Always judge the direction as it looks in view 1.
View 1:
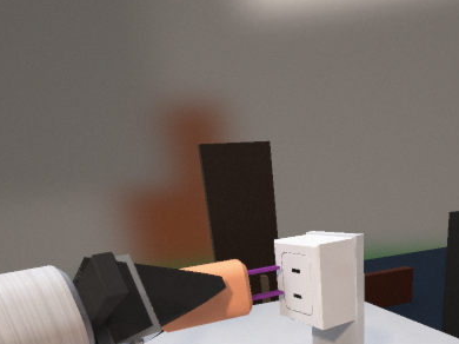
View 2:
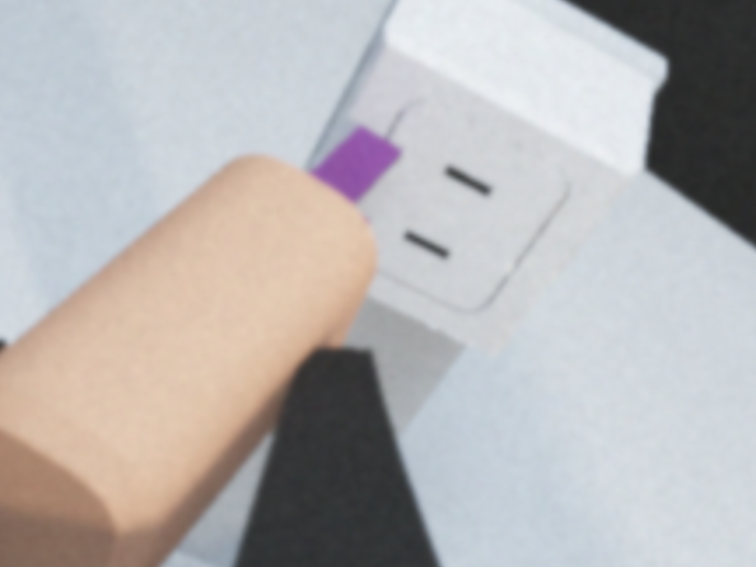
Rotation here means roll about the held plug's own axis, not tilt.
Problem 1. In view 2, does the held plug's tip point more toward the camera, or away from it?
away

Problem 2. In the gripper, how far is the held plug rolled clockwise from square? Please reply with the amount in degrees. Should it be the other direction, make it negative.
24
